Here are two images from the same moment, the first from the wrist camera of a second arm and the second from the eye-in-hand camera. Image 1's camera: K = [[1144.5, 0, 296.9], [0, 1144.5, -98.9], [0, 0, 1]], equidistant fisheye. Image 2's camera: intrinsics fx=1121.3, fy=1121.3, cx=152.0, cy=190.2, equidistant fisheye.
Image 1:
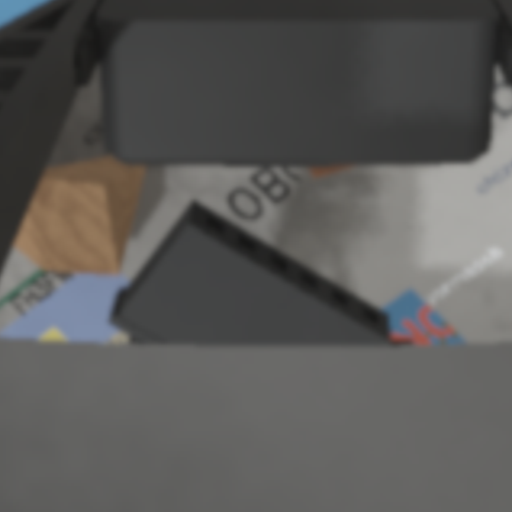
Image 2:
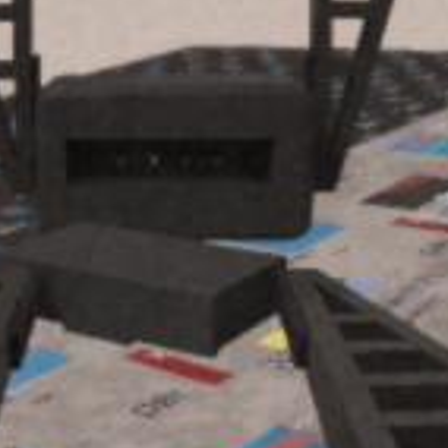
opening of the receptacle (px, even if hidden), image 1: (289, 131)
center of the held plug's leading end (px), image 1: (294, 271)
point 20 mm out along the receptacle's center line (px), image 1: (289, 254)
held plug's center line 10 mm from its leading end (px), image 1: (259, 313)
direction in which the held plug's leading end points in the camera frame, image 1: [0.57, -0.80, -0.17]
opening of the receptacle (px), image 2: (170, 162)
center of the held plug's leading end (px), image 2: (179, 262)
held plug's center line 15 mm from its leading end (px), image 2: (126, 287)
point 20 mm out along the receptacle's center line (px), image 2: (173, 183)
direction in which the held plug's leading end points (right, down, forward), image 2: [0.56, -0.19, 0.81]
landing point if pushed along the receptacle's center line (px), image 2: (173, 220)
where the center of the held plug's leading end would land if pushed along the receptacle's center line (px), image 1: (293, 103)
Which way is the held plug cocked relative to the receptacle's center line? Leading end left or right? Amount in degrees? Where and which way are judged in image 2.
35° right
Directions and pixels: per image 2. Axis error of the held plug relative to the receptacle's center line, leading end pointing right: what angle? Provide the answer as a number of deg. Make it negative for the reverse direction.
35
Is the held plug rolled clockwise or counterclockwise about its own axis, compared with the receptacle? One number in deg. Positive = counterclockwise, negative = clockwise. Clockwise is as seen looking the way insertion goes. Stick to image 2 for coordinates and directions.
0
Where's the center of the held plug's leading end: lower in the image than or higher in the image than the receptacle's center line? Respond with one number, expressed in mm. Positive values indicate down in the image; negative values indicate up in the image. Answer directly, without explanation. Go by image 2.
11.1
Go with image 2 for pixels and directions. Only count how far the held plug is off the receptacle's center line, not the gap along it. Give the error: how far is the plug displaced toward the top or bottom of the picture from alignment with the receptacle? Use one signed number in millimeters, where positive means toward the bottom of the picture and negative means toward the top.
+11.1 mm
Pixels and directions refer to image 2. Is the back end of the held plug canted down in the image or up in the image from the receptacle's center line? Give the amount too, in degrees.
1° down
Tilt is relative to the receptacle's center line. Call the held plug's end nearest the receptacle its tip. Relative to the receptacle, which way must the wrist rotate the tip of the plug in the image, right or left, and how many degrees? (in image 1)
Left, 35 degrees
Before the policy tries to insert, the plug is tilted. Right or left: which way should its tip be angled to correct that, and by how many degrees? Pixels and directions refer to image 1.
Left, 35 degrees
